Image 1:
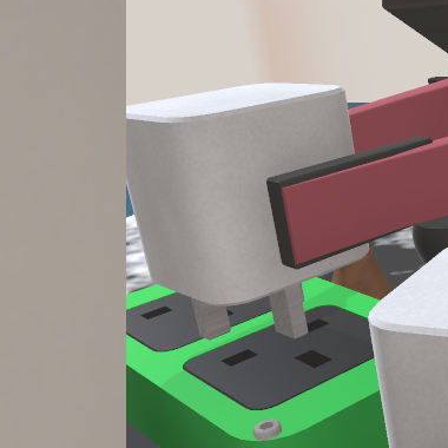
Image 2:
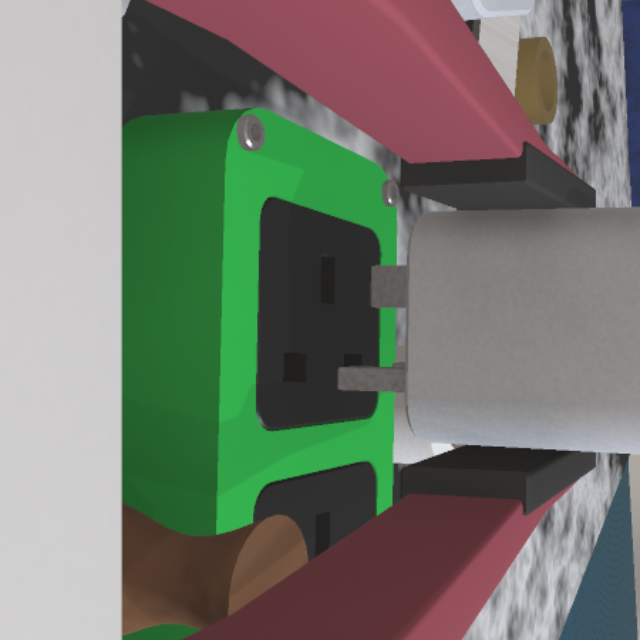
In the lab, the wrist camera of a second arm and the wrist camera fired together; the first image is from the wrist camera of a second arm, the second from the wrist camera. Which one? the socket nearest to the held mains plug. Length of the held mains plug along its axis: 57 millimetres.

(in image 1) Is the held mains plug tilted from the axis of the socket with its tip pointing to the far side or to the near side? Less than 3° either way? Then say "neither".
neither

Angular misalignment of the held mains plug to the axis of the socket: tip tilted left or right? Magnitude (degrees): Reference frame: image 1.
left, 0.3°

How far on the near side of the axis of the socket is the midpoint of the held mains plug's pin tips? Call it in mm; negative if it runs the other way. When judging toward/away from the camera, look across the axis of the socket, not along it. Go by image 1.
1

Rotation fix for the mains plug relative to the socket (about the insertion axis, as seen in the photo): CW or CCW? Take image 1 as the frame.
CW

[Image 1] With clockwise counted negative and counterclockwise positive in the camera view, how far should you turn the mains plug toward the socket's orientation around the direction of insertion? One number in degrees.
-2.2°
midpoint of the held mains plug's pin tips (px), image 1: (275, 327)
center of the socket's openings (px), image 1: (296, 350)
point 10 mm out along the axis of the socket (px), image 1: (289, 315)
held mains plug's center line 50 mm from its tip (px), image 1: (235, 130)
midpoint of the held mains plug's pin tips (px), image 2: (373, 325)
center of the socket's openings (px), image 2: (327, 318)
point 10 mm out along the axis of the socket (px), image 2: (374, 317)
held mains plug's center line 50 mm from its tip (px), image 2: (628, 330)
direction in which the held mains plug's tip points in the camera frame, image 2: [-0.96, -0.02, 0.27]
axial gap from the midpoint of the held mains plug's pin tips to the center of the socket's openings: 8 mm
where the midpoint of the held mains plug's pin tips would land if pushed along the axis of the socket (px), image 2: (336, 325)
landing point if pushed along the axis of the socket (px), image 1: (281, 355)

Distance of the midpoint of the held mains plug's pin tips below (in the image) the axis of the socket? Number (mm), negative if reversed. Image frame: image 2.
1
